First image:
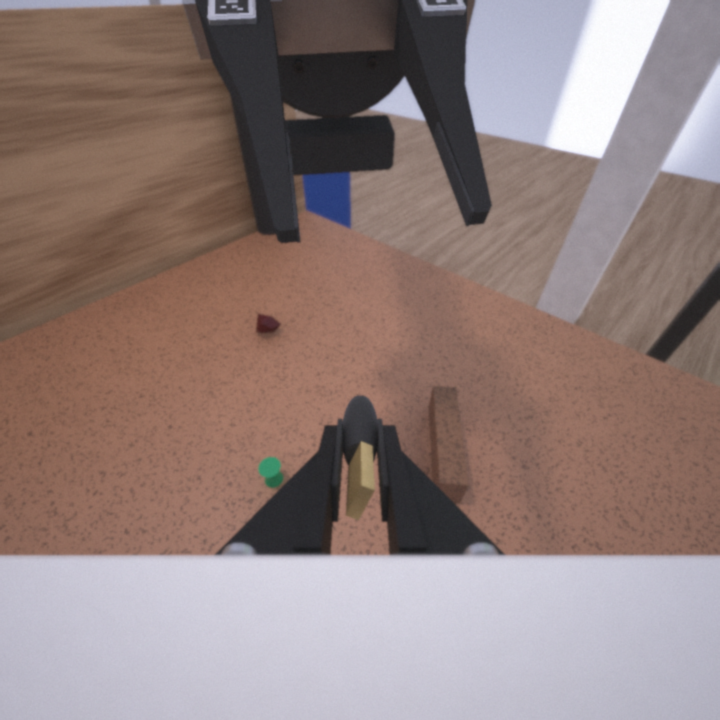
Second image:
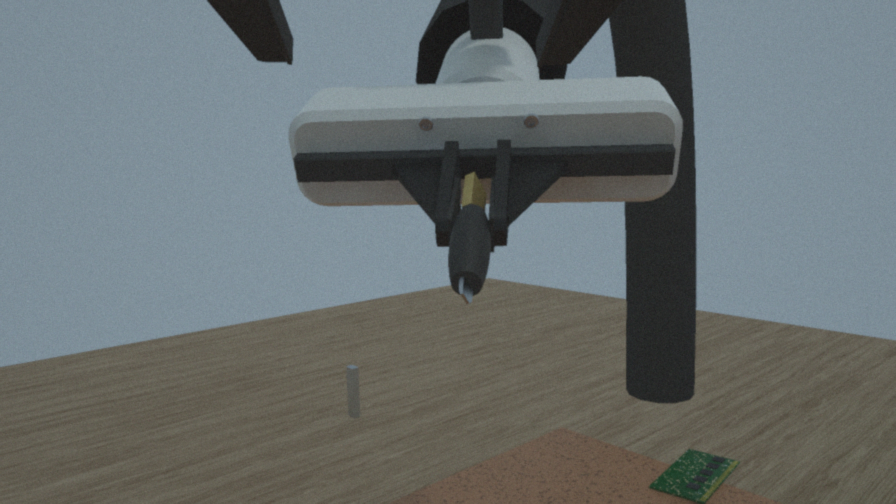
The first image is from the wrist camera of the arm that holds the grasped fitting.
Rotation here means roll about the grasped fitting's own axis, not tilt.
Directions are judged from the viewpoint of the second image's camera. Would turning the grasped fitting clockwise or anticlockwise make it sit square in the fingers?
Clockwise
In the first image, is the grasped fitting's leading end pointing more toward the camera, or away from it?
Away
